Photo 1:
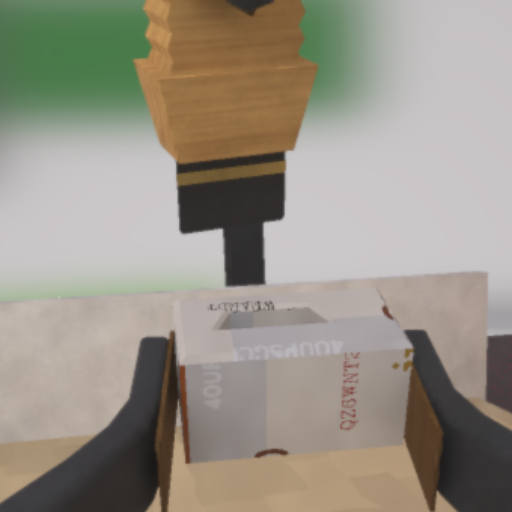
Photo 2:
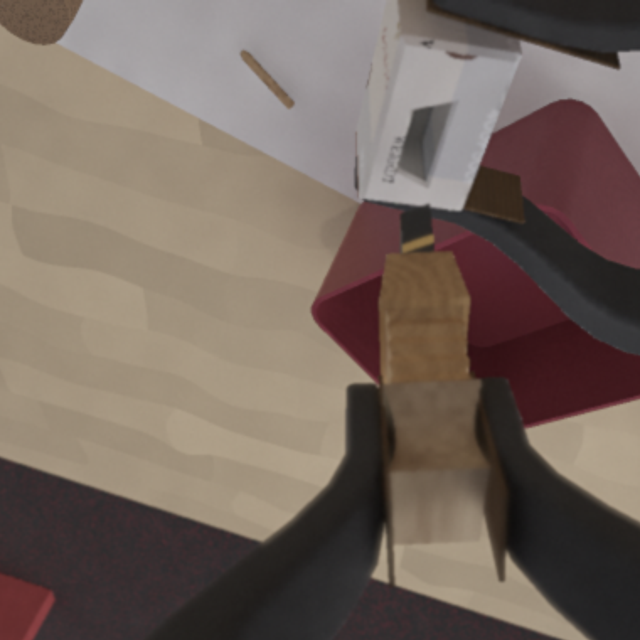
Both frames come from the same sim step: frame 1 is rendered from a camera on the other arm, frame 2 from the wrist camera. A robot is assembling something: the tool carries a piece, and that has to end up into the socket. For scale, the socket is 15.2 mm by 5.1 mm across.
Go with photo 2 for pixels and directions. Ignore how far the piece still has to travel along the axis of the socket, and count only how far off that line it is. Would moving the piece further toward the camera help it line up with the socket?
Yes

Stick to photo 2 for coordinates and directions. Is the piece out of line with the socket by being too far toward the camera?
No
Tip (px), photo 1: (227, 221)
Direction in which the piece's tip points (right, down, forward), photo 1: [0.01, 0.86, 0.52]
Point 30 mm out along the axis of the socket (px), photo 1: (273, 82)
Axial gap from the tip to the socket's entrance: 13 mm
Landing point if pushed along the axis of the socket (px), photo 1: (230, 315)
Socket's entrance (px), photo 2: (422, 144)
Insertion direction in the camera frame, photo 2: [-0.05, -0.84, 0.54]
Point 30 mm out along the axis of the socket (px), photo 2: (437, 305)
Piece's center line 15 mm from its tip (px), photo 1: (225, 98)
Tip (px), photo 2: (414, 236)
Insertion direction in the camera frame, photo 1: [0.01, 0.86, 0.52]
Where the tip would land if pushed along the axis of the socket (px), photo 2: (408, 171)
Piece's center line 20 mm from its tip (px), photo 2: (423, 350)
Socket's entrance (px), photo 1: (271, 315)

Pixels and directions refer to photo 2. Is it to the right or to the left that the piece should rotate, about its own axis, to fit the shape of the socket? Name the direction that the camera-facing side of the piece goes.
Right

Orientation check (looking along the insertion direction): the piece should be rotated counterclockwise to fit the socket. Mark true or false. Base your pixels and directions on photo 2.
False
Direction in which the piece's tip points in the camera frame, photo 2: [-0.05, -0.84, 0.54]
